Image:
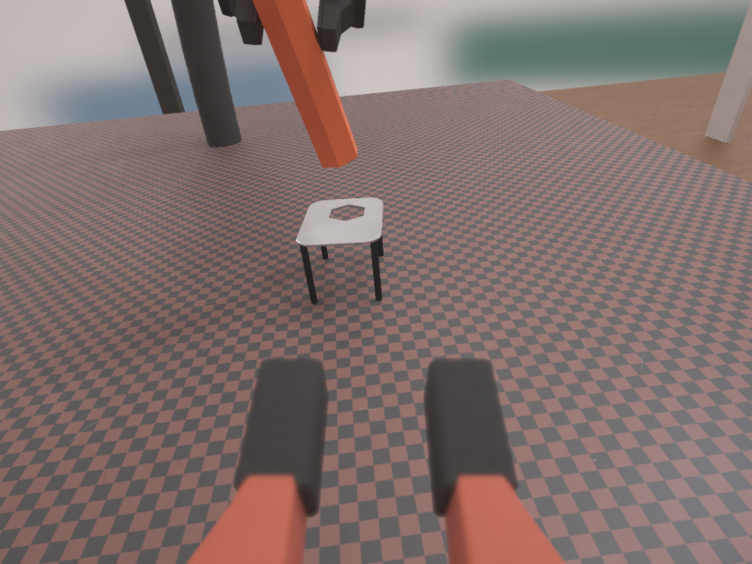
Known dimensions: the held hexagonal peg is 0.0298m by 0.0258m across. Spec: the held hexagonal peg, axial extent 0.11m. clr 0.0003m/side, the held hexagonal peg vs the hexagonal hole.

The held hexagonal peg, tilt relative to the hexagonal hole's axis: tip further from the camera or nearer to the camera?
Further

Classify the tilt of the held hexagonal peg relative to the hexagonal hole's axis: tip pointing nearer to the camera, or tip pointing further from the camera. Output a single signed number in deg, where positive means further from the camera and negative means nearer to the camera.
6

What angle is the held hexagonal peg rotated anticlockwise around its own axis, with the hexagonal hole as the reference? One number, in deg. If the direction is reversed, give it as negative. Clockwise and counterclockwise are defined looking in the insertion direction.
3

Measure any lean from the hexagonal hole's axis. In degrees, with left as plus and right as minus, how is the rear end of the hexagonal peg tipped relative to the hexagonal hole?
+13°

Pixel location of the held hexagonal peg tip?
(340, 158)

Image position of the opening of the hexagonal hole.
(347, 212)

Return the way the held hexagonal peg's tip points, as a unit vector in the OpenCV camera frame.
[0.29, 0.72, 0.63]

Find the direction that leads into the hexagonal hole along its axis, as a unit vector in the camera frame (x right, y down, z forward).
[0.08, 0.83, 0.55]

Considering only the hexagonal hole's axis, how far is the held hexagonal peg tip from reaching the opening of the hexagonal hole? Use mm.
41 mm

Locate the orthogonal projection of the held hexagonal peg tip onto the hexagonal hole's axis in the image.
(340, 158)

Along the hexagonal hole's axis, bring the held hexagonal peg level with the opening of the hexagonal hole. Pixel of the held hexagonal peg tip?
(347, 212)
